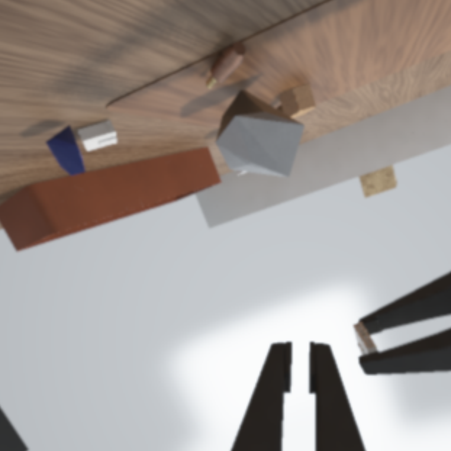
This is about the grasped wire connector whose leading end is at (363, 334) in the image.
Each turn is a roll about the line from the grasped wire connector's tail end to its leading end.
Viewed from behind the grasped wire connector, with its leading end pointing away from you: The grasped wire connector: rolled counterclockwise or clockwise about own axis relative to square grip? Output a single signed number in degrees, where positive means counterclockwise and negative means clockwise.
-19

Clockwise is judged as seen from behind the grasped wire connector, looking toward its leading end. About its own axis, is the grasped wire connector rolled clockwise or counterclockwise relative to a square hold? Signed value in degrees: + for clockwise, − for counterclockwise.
19

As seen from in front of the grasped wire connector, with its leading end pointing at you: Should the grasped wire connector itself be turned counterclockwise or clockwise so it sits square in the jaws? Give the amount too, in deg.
clockwise, 19°

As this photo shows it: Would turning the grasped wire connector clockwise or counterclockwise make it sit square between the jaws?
clockwise
